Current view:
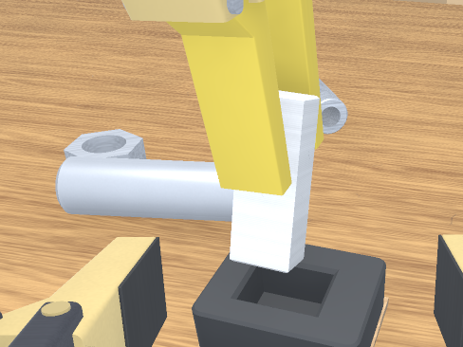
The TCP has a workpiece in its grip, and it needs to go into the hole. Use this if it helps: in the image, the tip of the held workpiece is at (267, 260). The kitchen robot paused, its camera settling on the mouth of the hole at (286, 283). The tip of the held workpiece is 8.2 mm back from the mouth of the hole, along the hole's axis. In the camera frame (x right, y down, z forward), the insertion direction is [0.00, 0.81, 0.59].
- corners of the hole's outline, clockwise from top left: (260, 257), (333, 271), (315, 313), (236, 296)
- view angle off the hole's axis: 46.9°
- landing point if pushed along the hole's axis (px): (268, 279)

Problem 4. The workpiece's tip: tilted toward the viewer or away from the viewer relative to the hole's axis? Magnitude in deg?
toward, 18.7°

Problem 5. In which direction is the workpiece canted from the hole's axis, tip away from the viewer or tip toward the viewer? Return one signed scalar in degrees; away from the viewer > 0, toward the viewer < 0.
-18.7

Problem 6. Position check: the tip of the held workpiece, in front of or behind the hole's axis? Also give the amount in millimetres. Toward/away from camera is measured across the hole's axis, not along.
behind, 2.7 mm

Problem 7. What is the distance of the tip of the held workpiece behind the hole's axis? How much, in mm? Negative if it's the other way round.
+2.7

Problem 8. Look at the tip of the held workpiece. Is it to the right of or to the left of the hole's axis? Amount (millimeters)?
left, 5.5 mm

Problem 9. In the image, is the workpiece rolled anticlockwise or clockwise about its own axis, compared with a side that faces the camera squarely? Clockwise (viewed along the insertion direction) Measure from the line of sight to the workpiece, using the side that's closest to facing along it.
clockwise

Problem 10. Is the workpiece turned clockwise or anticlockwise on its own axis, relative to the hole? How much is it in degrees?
clockwise, 2.2°

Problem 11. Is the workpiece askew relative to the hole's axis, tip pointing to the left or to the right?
left

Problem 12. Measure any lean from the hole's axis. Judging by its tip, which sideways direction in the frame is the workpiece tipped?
Left
